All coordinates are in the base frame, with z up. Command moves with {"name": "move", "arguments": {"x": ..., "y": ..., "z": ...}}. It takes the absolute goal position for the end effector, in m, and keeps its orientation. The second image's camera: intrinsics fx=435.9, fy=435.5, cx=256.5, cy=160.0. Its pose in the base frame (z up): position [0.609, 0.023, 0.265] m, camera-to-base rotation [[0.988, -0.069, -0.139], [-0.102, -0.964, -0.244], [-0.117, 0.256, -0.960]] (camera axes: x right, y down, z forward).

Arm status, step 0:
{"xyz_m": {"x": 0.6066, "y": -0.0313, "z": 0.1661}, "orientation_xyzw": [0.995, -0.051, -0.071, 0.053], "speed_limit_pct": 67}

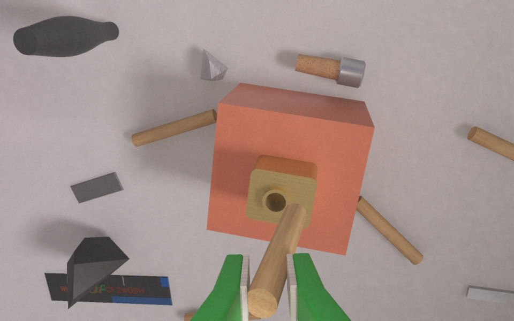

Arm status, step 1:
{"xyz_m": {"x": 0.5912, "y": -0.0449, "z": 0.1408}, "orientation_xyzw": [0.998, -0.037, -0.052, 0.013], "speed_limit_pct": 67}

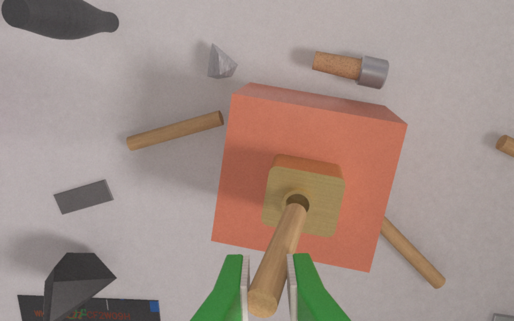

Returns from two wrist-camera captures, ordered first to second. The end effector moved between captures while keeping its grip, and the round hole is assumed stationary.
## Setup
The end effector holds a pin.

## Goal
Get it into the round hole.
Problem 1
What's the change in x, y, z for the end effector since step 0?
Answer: {"x": -0.0154, "y": -0.0136, "z": -0.0253}
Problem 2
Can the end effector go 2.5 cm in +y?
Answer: {"name": "move", "arguments": {"x": 0.5912, "y": -0.0199, "z": 0.1408}}
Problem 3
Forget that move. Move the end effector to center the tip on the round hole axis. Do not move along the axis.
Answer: {"name": "move", "arguments": {"x": 0.5919, "y": -0.0442, "z": 0.1408}}
